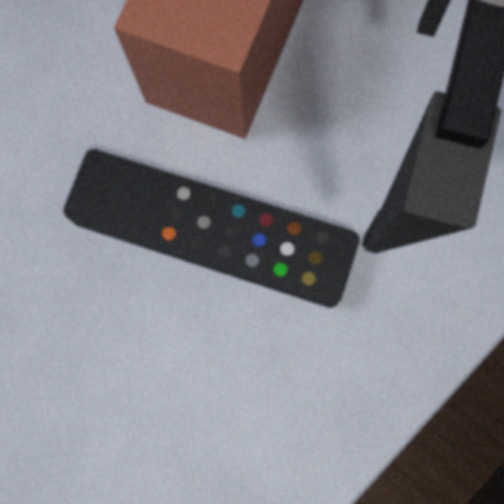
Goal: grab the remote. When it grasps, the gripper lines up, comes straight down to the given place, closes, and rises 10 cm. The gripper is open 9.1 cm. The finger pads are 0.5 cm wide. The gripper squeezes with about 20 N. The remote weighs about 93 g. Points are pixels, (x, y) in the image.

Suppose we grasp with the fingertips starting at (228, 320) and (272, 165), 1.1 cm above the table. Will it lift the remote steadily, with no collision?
Yes.
